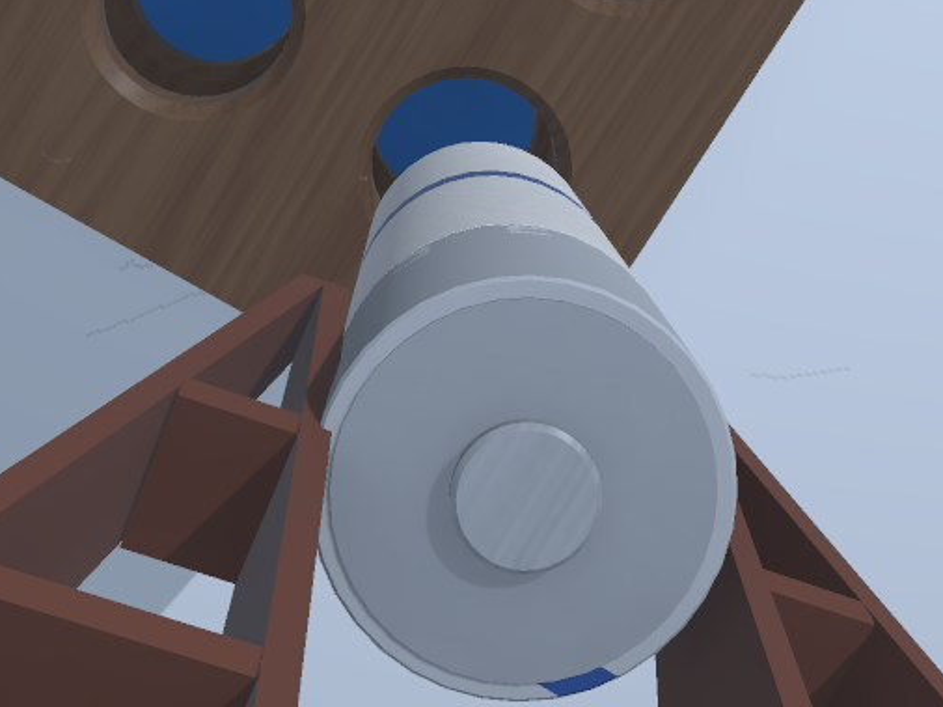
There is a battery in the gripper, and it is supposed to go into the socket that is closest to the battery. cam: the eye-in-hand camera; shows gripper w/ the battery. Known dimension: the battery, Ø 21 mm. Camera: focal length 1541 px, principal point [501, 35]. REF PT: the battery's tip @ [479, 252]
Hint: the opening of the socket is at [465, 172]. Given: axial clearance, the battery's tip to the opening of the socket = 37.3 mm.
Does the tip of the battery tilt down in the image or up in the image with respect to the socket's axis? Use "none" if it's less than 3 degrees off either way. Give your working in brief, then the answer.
Tip at [479, 252]
50 mm back along its center line: [505, 387]
If it were straight, that would be at [528, 503]
The difference has a component of 112.4 px up in the image
At about 15.2 px/mm, that's 112.4 / 15.2 = 7.4 mm
Its rear end leans asin(7.4 / 50) = 9° that way, so its tip points down in the image
So: down

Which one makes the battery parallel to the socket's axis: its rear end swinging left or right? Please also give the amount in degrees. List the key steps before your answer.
Tip at [479, 252]
50 mm back along its center line: [505, 387]
If it were straight, that would be at [528, 503]
The difference has a component of 22.7 px left
At about 16.12 px/mm, that's 22.7 / 16.12 = 1.4 mm
Its rear end leans asin(1.4 / 50) = 2° that way, so its tip points right
So: right, 2 degrees

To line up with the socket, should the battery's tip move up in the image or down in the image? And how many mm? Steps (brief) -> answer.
Tip at [479, 252], socket at [465, 172]
Gap along the axis ≈ 37.3 mm
Pushed straight in, it lands at [460, 154]
Its miss has a component of 18.5 px up in the image
Scale that way ≈ 8.24 px/mm
Offset = 18.5 / 8.24 = 2.2 mm
So: down, 2.2 mm
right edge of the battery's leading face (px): [590, 250]
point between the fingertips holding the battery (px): [501, 384]
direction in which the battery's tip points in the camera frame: [-0.05, -0.03, 1.00]
